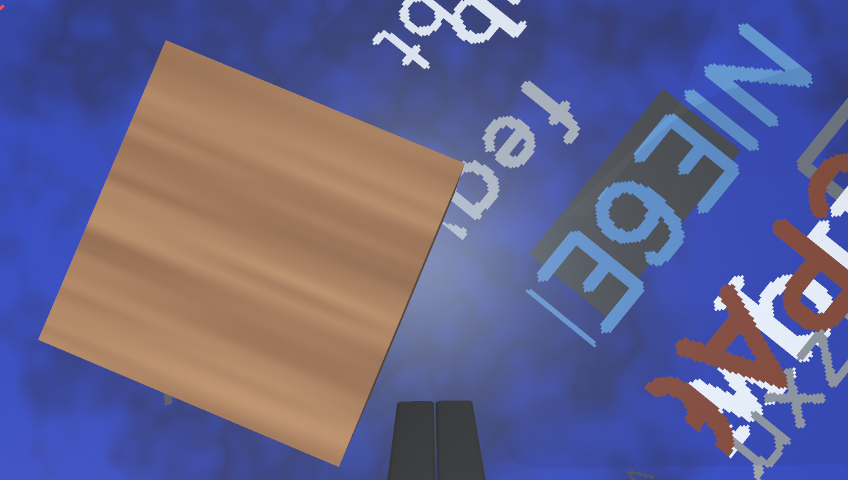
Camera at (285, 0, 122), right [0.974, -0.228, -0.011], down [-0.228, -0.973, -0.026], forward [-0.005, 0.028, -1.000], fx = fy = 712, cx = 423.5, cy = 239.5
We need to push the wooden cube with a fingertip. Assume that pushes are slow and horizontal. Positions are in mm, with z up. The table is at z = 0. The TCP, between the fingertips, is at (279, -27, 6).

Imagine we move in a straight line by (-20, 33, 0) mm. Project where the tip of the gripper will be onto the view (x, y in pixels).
(268, 257)

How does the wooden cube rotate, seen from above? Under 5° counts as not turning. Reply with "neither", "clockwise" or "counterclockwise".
clockwise
